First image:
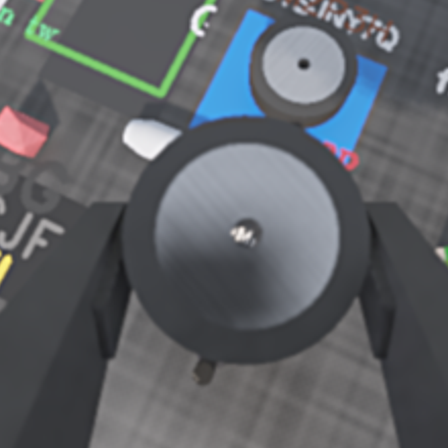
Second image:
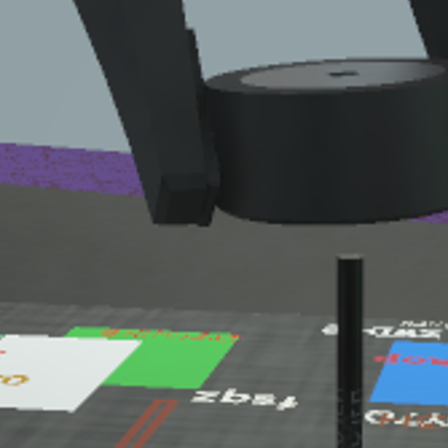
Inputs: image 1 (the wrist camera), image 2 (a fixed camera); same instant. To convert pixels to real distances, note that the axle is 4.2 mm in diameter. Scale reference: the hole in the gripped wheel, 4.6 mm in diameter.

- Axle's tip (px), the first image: (203, 374)
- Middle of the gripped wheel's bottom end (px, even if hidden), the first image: (242, 240)
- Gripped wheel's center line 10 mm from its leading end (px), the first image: (245, 236)
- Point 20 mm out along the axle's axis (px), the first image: (193, 396)
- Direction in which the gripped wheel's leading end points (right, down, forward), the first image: [-0.06, 0.25, 0.97]
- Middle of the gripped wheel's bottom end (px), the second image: (349, 196)
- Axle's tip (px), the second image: (350, 256)
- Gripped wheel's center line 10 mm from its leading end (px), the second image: (345, 123)
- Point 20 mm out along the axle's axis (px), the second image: (350, 126)
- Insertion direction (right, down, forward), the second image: [0.00, 0.98, 0.21]
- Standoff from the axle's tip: 14.0 mm
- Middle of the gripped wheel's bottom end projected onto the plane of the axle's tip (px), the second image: (348, 297)
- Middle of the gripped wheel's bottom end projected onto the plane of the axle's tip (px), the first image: (242, 245)

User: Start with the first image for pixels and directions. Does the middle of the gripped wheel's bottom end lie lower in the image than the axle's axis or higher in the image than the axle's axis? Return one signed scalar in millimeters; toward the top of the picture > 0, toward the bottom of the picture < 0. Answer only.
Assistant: 24.5

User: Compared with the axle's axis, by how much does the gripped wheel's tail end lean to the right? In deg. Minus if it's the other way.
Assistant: 3

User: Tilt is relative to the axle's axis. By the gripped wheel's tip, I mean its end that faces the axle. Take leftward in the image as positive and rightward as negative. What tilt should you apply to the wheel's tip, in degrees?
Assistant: -3°
